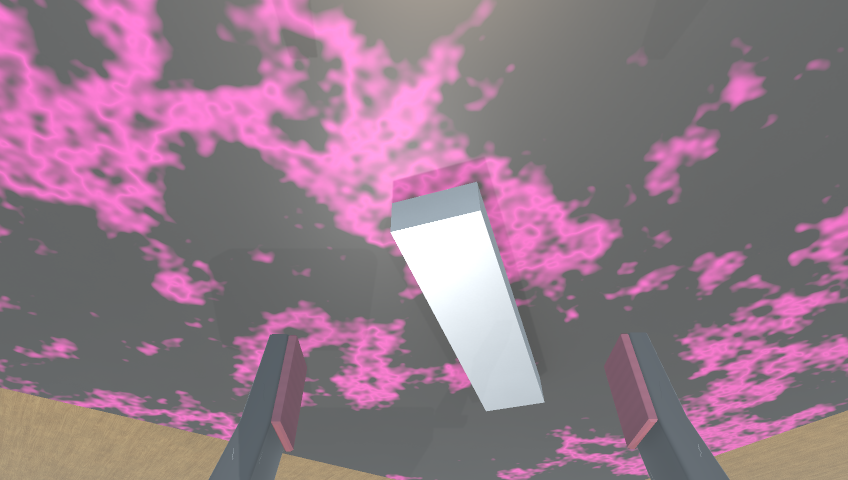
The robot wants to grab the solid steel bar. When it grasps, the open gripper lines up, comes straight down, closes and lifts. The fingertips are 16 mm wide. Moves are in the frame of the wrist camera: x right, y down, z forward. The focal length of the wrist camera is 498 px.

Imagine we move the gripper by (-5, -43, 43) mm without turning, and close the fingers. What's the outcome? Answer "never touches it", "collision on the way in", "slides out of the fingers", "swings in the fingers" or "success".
slides out of the fingers
